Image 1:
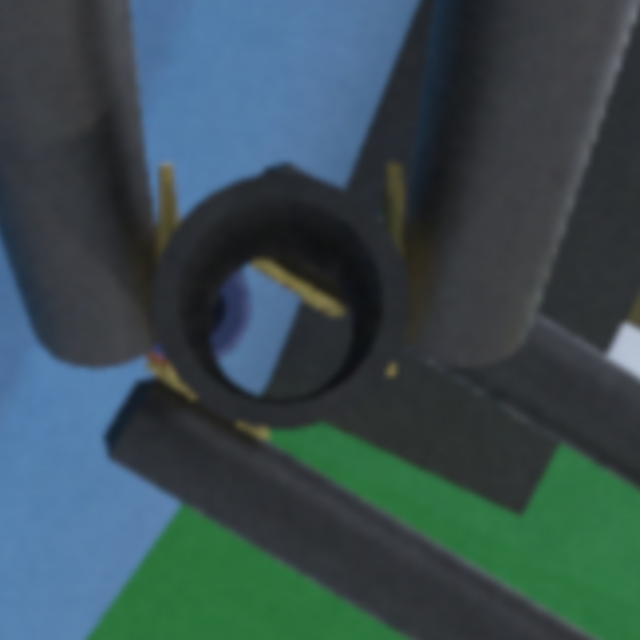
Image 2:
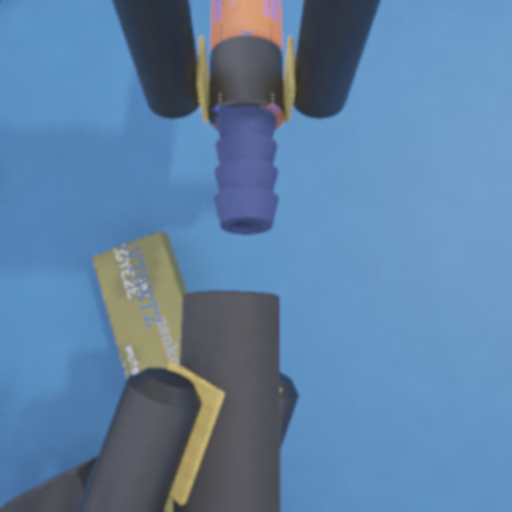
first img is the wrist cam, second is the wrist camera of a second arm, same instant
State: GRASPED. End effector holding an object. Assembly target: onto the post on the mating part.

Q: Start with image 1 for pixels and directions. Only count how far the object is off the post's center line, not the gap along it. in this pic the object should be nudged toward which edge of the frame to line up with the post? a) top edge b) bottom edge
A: a
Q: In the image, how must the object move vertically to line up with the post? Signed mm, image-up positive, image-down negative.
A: +1.2 mm
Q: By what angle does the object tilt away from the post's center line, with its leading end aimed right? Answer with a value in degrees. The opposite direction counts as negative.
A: 7
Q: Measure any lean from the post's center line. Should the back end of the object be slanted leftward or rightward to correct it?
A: It should be slanted rightward.
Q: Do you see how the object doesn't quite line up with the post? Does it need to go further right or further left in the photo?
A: It needs to go further left.
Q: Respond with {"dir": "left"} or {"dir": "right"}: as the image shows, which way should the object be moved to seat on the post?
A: {"dir": "left"}
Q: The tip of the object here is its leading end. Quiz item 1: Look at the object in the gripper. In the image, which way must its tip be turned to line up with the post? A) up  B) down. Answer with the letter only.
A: A
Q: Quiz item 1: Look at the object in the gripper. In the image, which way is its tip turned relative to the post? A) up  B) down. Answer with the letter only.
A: B
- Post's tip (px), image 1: [195, 308]
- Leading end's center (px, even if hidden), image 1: [280, 327]
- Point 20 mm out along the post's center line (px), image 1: [212, 318]
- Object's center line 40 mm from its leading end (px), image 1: [280, 305]
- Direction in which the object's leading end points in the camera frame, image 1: [0.01, 0.01, 1.00]
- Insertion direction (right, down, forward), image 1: [-0.12, -0.08, 0.99]
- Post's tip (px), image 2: [246, 226]
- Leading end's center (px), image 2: [231, 295]
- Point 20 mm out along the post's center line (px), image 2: [246, 339]
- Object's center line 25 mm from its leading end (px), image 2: [227, 466]
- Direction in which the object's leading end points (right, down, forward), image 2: [0.01, -0.94, 0.34]
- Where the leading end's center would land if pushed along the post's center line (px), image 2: [232, 213]
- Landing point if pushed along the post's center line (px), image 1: [263, 320]
